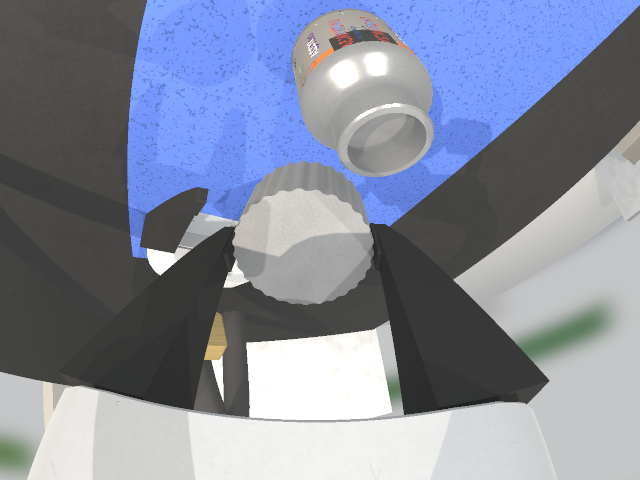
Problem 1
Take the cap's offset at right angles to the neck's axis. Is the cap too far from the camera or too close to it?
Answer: Too far from the camera, by 7 mm.
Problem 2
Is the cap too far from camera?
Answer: Yes
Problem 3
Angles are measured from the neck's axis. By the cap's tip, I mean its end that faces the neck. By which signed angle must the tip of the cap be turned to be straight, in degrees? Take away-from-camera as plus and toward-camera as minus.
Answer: -29.8°
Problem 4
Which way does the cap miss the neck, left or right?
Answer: left
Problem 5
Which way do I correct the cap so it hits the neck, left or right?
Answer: right
